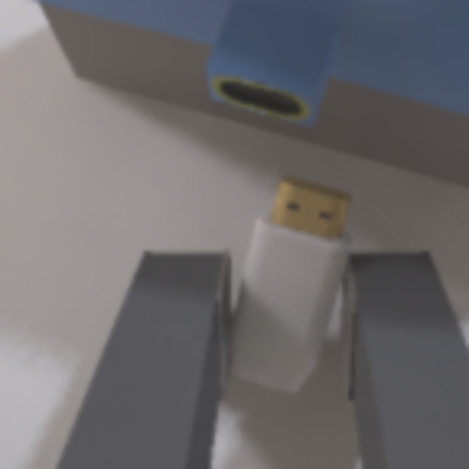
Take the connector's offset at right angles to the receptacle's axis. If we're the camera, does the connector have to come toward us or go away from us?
toward us

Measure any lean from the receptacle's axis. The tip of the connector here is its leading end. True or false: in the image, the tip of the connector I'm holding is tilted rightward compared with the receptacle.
False

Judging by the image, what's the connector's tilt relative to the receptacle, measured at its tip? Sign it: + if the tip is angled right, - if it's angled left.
-5°

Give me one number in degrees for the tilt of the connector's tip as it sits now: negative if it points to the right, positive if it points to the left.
+5°

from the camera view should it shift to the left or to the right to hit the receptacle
to the left

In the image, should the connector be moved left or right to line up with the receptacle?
Left

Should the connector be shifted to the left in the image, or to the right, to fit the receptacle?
It should be shifted to the left.

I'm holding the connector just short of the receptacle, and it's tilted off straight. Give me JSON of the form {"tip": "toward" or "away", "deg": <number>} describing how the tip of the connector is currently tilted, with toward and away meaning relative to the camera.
{"tip": "toward", "deg": 32}

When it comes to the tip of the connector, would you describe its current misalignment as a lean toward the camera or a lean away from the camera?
Toward
